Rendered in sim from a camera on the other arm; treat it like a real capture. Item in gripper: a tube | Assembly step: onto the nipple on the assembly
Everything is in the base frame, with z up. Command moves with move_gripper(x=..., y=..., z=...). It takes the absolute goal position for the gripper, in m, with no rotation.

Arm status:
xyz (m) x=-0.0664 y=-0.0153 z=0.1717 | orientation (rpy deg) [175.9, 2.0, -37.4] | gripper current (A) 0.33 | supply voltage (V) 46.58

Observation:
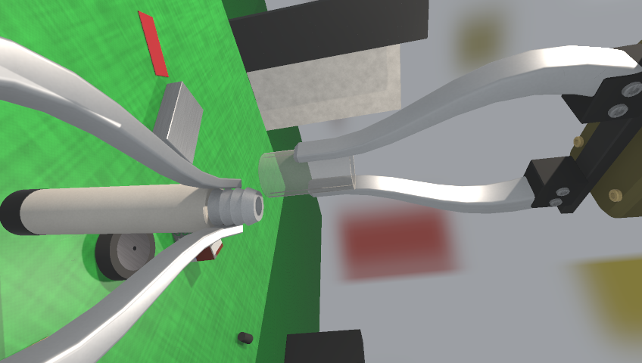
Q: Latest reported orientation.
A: [175.9, 2.0, -37.4]

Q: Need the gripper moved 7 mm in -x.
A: move_gripper(x=-0.0734, y=-0.0153, z=0.1717)
